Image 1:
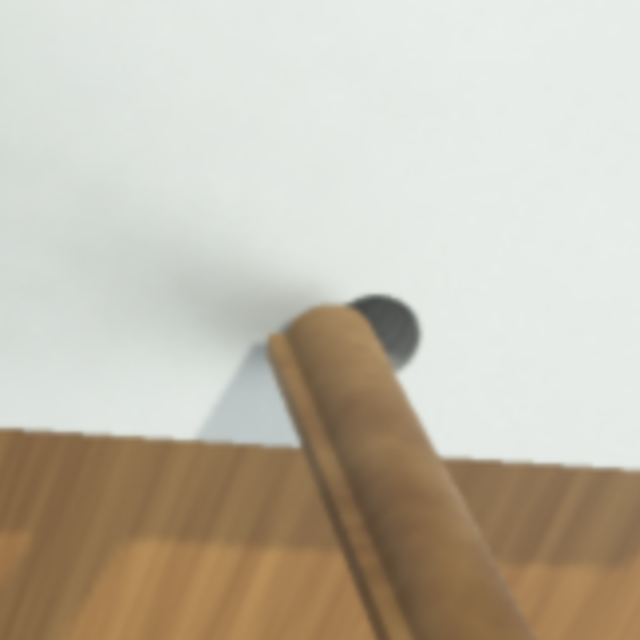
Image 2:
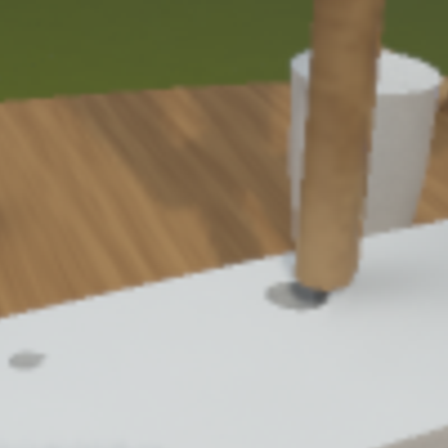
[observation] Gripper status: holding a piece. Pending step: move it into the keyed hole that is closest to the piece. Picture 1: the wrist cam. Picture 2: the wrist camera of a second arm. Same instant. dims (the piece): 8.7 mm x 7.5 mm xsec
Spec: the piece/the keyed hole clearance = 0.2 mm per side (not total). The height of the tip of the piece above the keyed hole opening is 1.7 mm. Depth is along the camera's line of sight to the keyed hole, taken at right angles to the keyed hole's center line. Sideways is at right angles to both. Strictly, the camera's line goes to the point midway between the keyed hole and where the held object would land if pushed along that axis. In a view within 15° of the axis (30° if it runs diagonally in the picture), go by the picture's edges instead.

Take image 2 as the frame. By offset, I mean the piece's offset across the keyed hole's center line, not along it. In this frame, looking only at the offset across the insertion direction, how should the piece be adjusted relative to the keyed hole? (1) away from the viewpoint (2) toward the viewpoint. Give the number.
2
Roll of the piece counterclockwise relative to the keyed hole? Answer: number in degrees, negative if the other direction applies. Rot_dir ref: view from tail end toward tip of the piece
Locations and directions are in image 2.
4
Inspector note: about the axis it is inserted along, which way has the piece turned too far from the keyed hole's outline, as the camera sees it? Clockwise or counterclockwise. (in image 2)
counterclockwise
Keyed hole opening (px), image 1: (372, 339)
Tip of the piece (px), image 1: (327, 345)
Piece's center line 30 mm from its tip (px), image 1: (415, 534)
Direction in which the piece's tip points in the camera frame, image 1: [-0.02, -0.42, 0.91]
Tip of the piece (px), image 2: (323, 276)
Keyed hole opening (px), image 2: (296, 294)
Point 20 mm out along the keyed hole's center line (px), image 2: (308, 144)
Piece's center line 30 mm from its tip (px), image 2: (343, 46)
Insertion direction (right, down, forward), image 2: [-0.01, 0.82, 0.58]
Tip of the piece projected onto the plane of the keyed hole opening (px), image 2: (322, 288)
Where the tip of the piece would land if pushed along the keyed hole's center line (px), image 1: (323, 337)
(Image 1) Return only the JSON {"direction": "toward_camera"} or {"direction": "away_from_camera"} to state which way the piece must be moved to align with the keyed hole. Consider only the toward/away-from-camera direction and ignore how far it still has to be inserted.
{"direction": "away_from_camera"}
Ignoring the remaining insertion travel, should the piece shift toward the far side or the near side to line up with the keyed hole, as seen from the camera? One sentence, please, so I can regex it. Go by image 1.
It should shift toward the far side.
